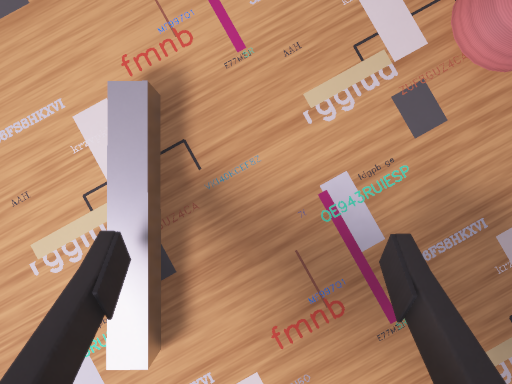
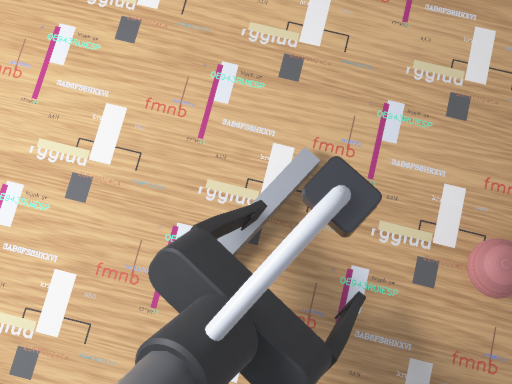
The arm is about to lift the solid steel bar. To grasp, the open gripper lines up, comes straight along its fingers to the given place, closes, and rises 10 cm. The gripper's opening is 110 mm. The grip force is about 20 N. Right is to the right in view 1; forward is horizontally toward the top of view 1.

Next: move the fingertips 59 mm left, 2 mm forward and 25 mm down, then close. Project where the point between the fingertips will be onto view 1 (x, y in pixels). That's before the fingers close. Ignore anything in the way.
(135, 235)

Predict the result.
It's held firmly, and lifts cleanly.

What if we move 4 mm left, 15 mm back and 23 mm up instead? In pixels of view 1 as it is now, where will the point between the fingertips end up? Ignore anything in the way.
(244, 295)

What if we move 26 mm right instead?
(315, 246)

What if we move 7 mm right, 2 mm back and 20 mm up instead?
(273, 257)

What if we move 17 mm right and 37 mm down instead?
(287, 238)

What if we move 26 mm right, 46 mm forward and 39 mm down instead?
(303, 152)

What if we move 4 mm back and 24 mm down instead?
(255, 248)
